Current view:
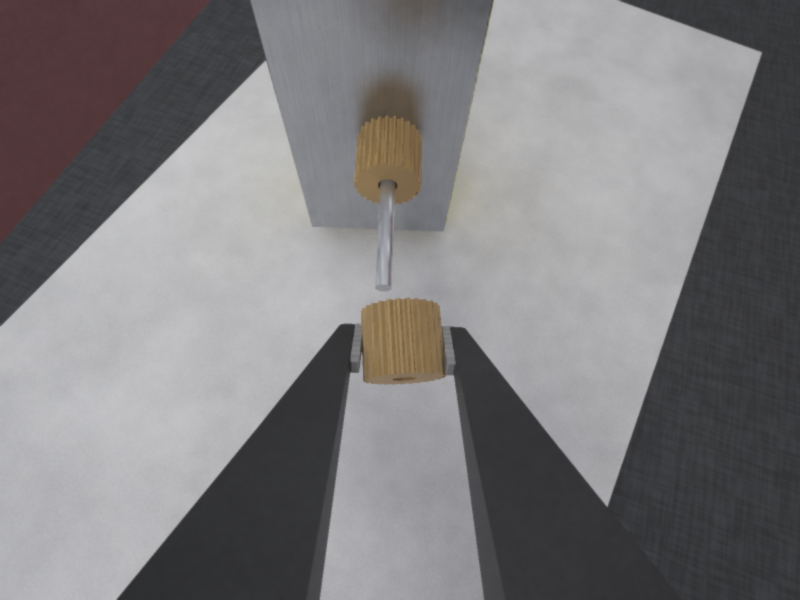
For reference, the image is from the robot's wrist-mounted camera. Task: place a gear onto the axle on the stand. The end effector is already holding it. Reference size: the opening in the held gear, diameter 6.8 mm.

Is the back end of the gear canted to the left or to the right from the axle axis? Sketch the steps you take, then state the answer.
Leading end at [400, 310]
10 mm back along its center line: [402, 343]
If it were straight, that would be at [399, 342]
The difference has a component of 3.1 px to the right
At about 3.54 px/mm, that's 3.1 / 3.54 = 0.9 mm
Its back end leans asin(0.9 / 10) = 5° that way, so its leading end points to the left
So: right

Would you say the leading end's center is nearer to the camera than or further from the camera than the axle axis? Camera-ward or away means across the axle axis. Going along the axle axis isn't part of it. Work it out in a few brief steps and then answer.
Leading end at [400, 310], axle at [383, 287]
Gap along the axis ≈ 8.7 mm
Pushed straight on, it lands at [401, 282]
Its miss has a component of 5.6 px nearer to the camera
Scale that way ≈ 1.42 px/mm
Offset = 5.6 / 1.42 = 3.9 mm
So: nearer

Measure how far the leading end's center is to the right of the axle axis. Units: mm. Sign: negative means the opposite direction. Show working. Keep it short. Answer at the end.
Leading end at [400, 310], axle at [383, 287]
Gap along the axis ≈ 8.7 mm
Pushed straight on, it lands at [401, 282]
Its miss has a component of 17.6 px to the right
Scale that way ≈ 3.31 px/mm
Offset = 17.6 / 3.31 = 5.3 mm
So: +5.3

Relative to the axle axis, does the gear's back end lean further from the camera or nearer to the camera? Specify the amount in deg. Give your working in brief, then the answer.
Leading end at [400, 310]
10 mm back along its center line: [402, 343]
If it were straight, that would be at [399, 342]
The difference has a component of 1.1 px further from the camera
At about 1.11 px/mm, that's 1.1 / 1.11 = 1.0 mm
Its back end leans asin(1.0 / 10) = 6° that way, so its leading end points nearer to the camera
So: further, 6°

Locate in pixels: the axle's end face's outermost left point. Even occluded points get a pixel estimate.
[375, 287]

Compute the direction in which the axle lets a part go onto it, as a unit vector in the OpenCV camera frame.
[0.02, -0.92, 0.40]

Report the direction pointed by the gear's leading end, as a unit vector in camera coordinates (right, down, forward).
[-0.06, -0.95, 0.30]
